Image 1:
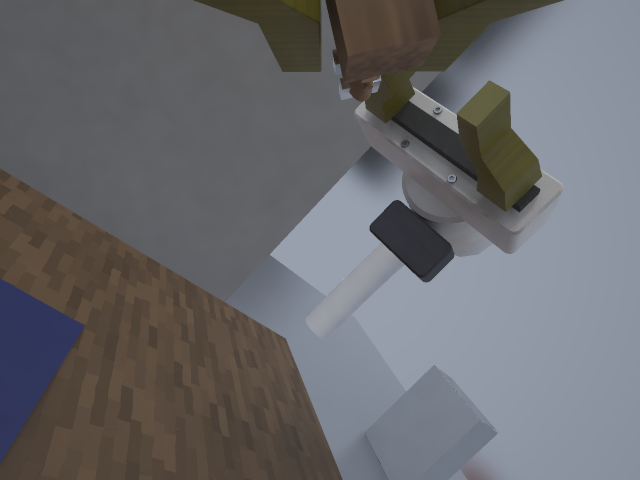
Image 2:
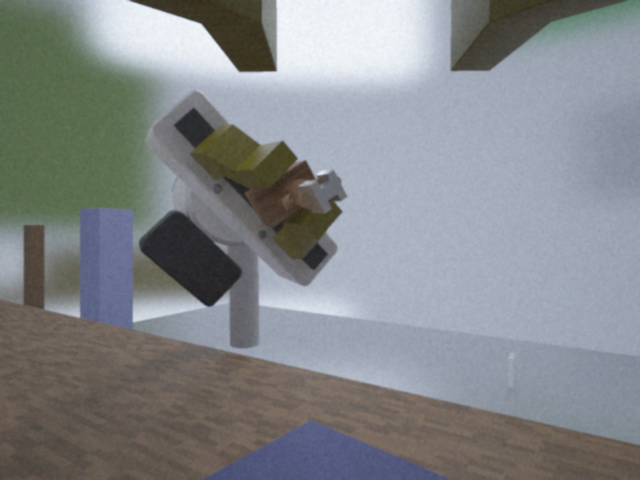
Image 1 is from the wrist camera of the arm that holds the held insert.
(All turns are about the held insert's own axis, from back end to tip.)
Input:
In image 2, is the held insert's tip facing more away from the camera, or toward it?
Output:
toward

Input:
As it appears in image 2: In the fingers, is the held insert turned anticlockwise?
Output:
no
